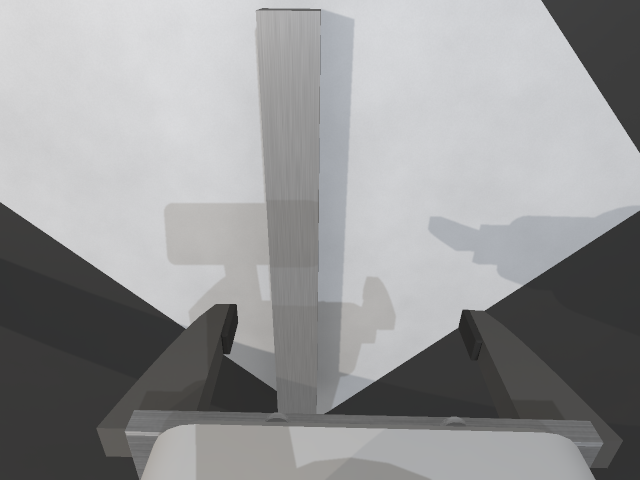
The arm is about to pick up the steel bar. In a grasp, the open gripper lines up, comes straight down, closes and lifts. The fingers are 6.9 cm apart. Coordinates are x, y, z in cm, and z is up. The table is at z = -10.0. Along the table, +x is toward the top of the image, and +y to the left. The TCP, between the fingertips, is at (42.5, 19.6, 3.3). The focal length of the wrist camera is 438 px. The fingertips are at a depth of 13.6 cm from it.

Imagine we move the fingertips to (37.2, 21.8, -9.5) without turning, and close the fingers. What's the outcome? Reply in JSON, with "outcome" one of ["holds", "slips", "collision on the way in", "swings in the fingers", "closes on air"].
{"outcome": "holds"}
